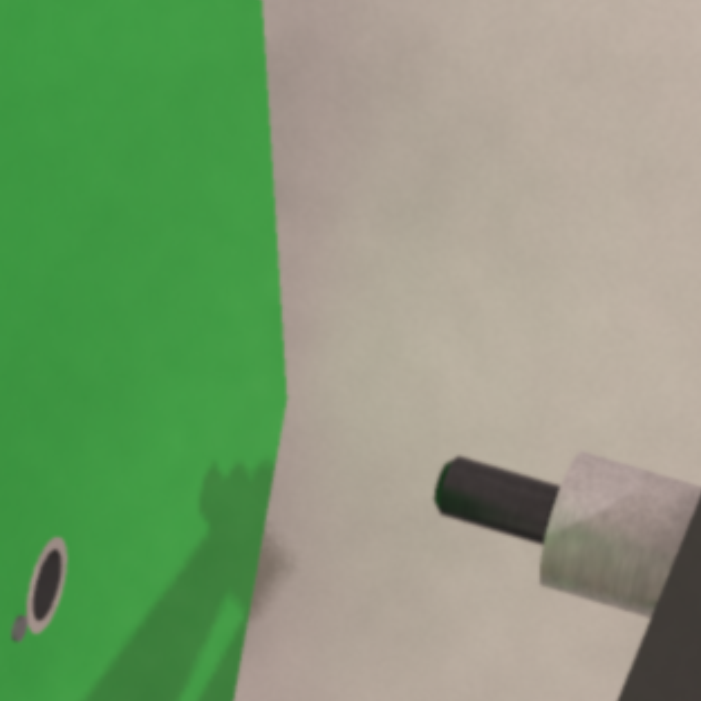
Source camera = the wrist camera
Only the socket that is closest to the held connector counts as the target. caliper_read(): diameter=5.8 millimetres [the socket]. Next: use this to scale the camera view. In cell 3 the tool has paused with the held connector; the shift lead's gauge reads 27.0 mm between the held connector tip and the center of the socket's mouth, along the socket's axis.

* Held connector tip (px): [442, 482]
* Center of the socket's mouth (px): [46, 585]
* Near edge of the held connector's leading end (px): [437, 480]
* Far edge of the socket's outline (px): [58, 585]
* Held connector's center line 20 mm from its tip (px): [661, 548]
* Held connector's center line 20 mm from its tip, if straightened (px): [666, 532]
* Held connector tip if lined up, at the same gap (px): [390, 655]
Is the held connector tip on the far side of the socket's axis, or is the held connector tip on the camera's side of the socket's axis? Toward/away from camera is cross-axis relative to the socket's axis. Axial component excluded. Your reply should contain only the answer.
Far side
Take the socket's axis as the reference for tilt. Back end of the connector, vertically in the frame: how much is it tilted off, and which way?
5°, down
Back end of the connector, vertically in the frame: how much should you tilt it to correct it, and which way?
5°, up
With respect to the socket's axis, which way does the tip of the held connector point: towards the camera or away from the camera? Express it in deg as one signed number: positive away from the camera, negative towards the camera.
8
